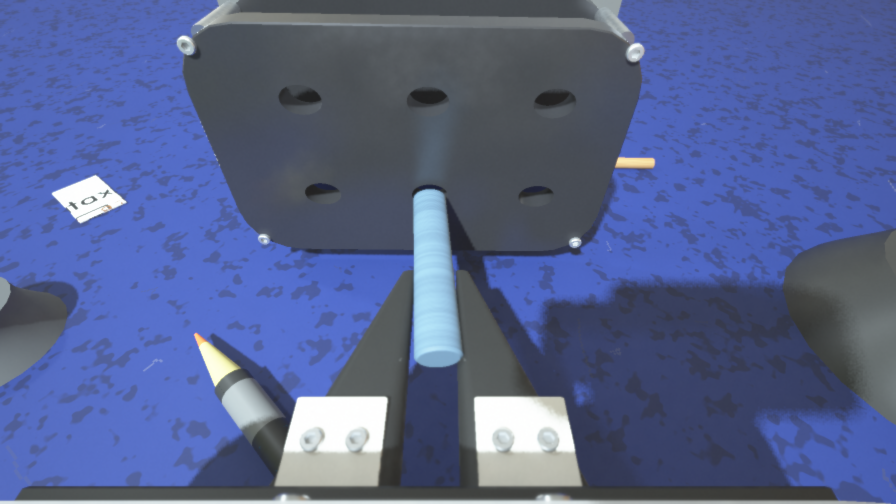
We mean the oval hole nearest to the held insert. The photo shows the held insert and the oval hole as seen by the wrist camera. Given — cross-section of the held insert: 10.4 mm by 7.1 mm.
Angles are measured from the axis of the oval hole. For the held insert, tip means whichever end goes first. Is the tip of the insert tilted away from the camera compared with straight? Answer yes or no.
yes
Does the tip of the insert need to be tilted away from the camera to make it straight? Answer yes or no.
no
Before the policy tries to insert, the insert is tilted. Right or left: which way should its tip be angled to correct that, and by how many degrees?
Right, 3 degrees
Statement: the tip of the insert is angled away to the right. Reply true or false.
false
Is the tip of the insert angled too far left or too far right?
Too far left
